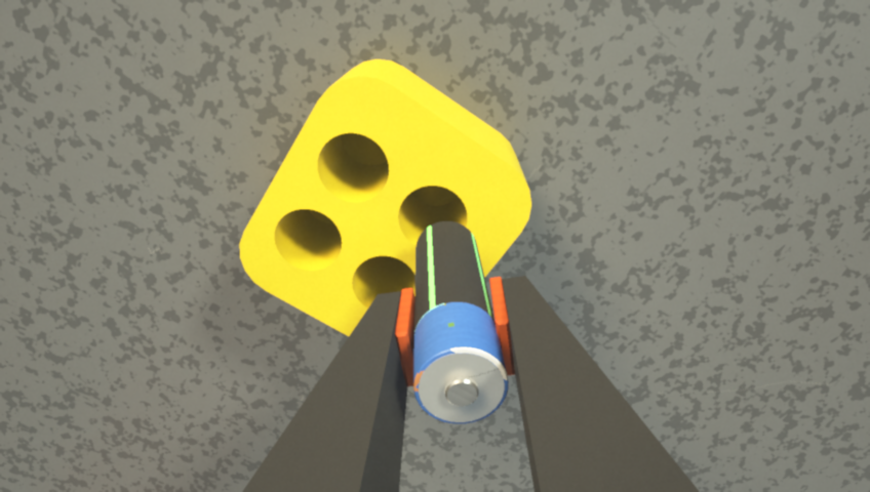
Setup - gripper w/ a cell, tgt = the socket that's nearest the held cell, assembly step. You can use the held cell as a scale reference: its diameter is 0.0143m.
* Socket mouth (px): [432, 218]
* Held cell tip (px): [446, 249]
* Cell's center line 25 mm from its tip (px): [452, 304]
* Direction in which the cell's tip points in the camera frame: [-0.03, -0.41, 0.91]
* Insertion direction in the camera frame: [0.03, -0.42, 0.91]
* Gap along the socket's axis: 7.1 mm
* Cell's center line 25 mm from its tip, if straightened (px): [445, 304]
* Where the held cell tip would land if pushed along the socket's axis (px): [446, 236]

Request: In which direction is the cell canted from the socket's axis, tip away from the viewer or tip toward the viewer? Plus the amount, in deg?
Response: 0.5° away

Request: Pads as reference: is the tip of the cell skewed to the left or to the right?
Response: Left

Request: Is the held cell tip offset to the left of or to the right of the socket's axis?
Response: Right

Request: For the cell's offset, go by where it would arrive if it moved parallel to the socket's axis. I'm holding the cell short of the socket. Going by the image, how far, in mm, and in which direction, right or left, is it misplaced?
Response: 3.5 mm, right

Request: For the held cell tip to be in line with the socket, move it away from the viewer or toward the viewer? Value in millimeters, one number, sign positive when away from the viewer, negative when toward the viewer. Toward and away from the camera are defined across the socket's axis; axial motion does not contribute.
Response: -4.6

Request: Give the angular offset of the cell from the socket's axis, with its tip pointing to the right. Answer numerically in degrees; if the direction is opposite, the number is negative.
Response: -2.9

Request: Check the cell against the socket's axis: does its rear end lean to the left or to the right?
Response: Right
